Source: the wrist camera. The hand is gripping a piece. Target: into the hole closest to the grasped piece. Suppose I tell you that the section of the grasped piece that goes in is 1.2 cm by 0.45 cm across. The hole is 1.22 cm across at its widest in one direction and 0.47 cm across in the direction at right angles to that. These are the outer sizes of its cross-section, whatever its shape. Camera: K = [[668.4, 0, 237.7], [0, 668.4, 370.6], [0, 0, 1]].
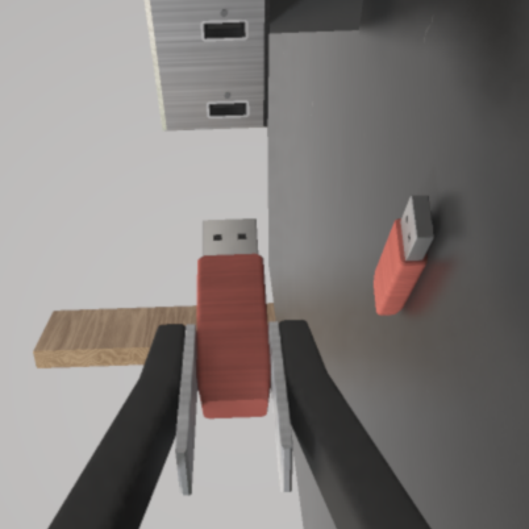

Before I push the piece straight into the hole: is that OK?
Yes. It's lined up and straight, so push it straight in.
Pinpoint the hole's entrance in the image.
(224, 30)
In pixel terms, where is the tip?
(229, 225)
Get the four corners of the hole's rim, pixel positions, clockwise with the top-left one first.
(203, 23), (245, 21), (245, 37), (204, 39)
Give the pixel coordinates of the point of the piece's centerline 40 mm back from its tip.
(233, 375)
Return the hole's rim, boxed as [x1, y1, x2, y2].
[203, 21, 245, 39]
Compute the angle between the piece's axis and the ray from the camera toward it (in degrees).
44°
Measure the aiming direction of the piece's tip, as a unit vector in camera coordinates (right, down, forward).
[-0.03, -0.83, 0.55]
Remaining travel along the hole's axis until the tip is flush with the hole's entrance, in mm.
79 mm
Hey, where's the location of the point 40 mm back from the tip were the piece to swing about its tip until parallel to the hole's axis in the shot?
(233, 375)
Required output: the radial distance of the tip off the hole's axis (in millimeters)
0 mm
